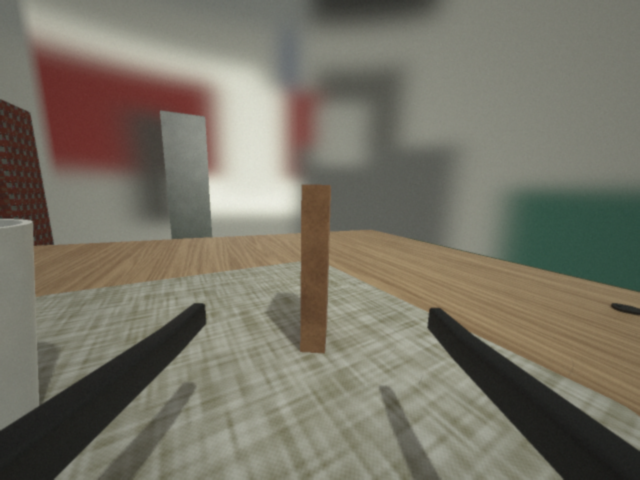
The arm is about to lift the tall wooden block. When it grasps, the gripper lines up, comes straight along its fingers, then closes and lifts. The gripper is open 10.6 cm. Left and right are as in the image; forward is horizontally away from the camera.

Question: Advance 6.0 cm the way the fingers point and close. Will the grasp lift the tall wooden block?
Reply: Yes
